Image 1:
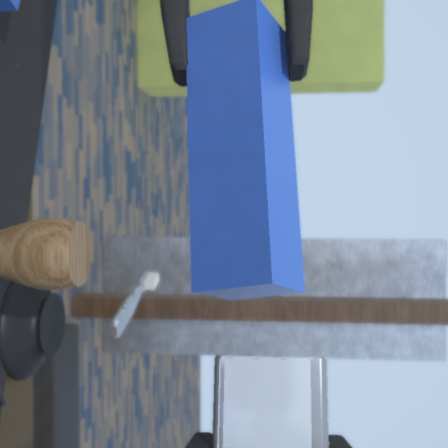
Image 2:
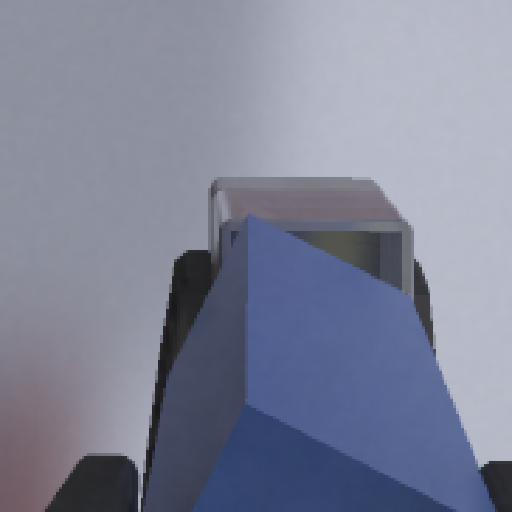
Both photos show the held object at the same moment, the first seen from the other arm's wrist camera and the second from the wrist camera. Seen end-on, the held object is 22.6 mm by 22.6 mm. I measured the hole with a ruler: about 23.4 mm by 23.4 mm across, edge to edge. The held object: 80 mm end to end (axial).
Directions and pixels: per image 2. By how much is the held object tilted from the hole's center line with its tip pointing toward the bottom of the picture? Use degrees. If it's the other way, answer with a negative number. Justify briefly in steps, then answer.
Tip at (288, 336)
50 mm back along its center line: (300, 472)
If it were straight, that would be at (331, 470)
The difference has a component of 1.4 px toward the bottom of the picture
At about 10.78 px/mm, that's 1.4 / 10.78 = 0.1 mm
Its rear end leans asin(0.1 / 50) = 0° that way
Answer: 0
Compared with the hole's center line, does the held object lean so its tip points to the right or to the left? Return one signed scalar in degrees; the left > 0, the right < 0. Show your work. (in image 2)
Tip at (288, 336)
50 mm back along its center line: (300, 472)
If it were straight, that would be at (331, 470)
The difference has a component of 31.2 px to the left
At about 10.51 px/mm, that's 31.2 / 10.51 = 3.0 mm
Its rear end leans asin(3.0 / 50) = 3° that way, so its tip points to the right
Answer: -3
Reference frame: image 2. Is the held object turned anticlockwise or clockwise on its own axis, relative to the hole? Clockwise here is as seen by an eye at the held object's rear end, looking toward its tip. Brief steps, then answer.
Across its tip, its midline runs from (207, 294) to (370, 377)
Matched to the hole, that would run from (198, 334) to (379, 337)
So it's rolled about 26° clockwise
Answer: clockwise
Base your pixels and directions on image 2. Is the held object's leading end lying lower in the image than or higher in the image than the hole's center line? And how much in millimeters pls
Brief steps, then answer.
Tip at (288, 336), hole at (315, 319)
Gap along the axis ≈ 16.7 mm
Pushed straight in, it lands at (278, 304)
Its miss has a component of 15.0 px toward the top of the picture
Scale that way ≈ 7.56 px/mm
Offset = 15.0 / 7.56 = 2.0 mm
Answer: higher, 2.0 mm
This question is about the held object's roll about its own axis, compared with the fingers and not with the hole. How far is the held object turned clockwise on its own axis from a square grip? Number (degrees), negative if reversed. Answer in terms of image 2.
26
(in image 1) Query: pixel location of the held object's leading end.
(250, 292)
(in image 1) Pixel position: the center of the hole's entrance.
(269, 357)
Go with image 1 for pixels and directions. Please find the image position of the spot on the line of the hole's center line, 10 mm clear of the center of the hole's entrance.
(269, 317)
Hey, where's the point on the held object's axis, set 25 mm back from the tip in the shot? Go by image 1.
(245, 201)
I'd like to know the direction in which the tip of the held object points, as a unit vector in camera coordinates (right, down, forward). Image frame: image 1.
[0.04, 0.96, -0.26]
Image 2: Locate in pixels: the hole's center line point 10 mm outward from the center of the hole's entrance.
(323, 338)
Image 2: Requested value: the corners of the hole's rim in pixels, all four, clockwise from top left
(230, 230), (402, 231), (401, 407), (227, 407)
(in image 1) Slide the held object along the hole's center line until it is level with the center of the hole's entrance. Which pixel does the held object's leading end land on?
(249, 357)
